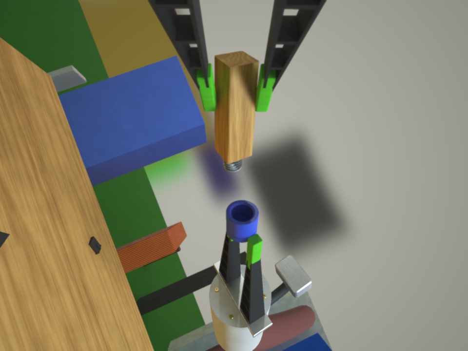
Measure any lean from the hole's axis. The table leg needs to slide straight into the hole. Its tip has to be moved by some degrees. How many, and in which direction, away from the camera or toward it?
3 degrees, toward the camera.
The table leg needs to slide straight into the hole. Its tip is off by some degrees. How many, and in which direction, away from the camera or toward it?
3 degrees, away from the camera.
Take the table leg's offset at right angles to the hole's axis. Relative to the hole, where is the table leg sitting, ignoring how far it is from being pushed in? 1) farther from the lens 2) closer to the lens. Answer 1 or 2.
1
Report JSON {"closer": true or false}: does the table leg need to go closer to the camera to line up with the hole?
{"closer": true}
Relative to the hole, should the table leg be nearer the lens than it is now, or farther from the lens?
Nearer
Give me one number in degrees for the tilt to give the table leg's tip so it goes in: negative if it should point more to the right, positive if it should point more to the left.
-2°
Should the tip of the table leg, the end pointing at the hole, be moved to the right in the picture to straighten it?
Yes
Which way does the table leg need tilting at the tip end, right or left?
Right
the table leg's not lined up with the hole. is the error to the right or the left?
to the left
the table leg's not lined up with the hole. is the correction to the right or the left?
to the right
